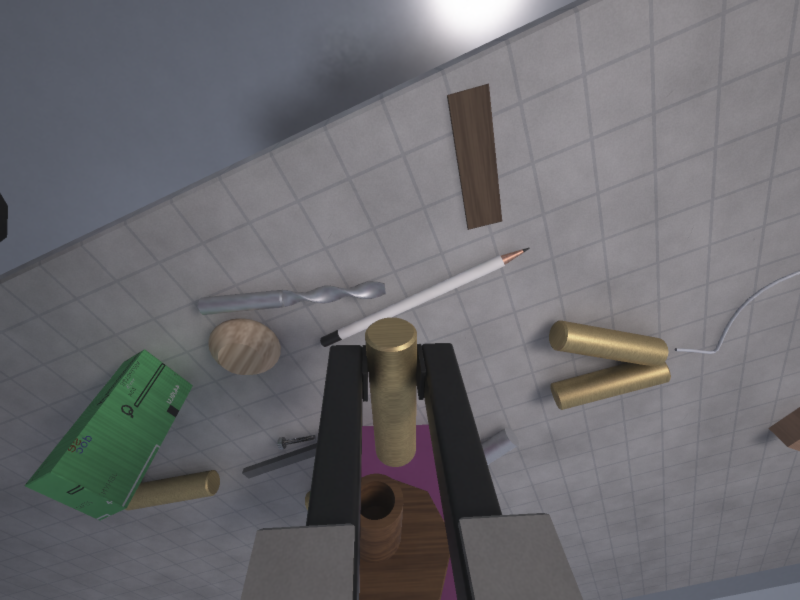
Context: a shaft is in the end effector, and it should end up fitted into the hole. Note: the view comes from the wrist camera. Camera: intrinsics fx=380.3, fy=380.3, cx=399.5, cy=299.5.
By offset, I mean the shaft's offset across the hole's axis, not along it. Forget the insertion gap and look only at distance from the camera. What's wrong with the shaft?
Too far from the camera.
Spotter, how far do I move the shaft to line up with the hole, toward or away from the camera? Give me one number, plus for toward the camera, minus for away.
+1.0 mm
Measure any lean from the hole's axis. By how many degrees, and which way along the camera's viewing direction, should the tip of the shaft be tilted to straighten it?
2° toward the camera
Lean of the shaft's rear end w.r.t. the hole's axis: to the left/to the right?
left
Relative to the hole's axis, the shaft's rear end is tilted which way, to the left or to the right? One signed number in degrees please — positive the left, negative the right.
3
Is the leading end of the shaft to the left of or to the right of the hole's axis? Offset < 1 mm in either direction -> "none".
right
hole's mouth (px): [375, 499]
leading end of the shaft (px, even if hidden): [395, 449]
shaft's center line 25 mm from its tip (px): [394, 418]
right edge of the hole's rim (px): [395, 499]
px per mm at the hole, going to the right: 1.7
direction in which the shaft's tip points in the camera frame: [0.02, 0.81, 0.58]
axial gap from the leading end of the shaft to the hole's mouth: 45.3 mm
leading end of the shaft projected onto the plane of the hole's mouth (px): [393, 497]
